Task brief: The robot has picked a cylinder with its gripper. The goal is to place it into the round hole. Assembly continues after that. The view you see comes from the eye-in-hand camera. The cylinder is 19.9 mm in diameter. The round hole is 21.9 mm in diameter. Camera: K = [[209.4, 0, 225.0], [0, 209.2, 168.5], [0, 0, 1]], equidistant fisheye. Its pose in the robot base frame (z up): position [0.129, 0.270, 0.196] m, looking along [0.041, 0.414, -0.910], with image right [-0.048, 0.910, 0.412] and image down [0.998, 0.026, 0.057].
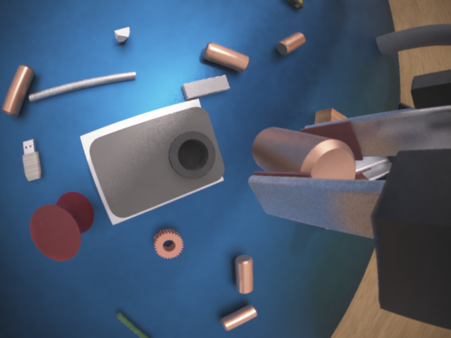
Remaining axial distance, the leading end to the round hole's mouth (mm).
Unclear at this size: about 47 to 63 mm. A closer look would help.

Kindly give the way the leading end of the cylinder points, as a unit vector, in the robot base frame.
[-0.21, 0.25, -0.95]

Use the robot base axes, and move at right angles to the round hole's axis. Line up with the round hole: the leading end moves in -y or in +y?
-y
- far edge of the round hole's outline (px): (208, 154)

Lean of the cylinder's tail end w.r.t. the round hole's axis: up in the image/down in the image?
down

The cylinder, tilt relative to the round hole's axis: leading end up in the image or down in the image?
up
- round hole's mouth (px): (193, 154)

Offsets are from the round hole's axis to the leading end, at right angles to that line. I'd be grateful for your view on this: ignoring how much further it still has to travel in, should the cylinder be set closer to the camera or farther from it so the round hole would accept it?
closer

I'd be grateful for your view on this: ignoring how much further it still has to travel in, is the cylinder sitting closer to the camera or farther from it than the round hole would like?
farther
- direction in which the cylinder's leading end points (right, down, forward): [-0.16, -0.25, 0.95]
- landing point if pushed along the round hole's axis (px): (220, 150)
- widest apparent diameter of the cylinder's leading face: 34 px
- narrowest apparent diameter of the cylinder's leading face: 31 px

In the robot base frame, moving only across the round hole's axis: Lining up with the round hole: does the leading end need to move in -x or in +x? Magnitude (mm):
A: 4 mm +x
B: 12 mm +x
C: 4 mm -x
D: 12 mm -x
A
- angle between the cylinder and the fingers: 24 degrees
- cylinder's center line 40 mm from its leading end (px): (320, 171)

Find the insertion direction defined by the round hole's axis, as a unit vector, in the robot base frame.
[0.00, 0.00, -1.00]

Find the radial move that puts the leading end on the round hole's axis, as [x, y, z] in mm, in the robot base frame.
[3.9, -19.6, 0.0]
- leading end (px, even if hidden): (271, 148)
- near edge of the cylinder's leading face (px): (255, 148)

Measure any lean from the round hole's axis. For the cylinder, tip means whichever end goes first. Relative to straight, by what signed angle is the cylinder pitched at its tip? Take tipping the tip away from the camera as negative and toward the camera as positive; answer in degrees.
-16°

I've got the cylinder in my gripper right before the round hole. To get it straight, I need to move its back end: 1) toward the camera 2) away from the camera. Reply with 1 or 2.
2
